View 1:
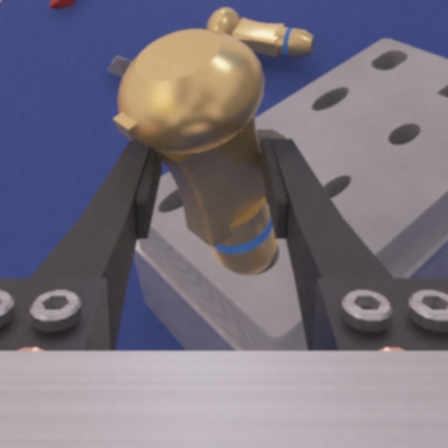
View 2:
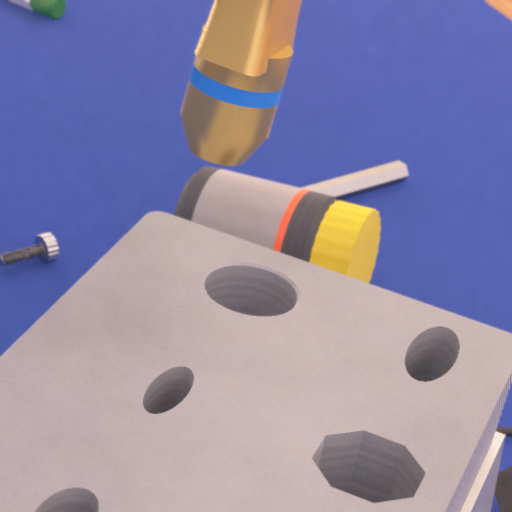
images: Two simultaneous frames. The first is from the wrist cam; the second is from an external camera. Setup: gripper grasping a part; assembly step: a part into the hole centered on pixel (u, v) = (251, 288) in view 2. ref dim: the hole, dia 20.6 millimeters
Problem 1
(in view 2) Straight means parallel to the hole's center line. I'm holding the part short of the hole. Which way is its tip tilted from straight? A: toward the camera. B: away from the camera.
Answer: A

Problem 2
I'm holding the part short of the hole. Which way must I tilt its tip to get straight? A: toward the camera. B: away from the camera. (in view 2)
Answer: B

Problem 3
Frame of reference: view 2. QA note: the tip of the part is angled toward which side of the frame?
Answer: Left

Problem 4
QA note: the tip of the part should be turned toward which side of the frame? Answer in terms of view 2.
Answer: Right

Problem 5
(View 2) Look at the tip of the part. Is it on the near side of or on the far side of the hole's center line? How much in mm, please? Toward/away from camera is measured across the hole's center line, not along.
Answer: Far side, 17.4 mm

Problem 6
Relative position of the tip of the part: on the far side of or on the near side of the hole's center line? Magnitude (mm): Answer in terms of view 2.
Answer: Far side, 17.4 mm
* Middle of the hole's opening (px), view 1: [250, 251]
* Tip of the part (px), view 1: [251, 258]
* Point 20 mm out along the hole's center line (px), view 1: [244, 212]
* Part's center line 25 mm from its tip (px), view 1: [231, 203]
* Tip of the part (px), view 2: [216, 152]
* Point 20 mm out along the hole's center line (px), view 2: [267, 209]
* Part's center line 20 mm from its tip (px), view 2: [240, 68]
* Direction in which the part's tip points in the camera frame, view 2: [-0.25, 0.86, 0.45]
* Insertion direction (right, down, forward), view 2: [-0.15, 0.83, 0.54]
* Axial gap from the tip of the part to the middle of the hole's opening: 22.0 mm
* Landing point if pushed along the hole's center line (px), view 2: [200, 238]
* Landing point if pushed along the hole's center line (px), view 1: [257, 302]
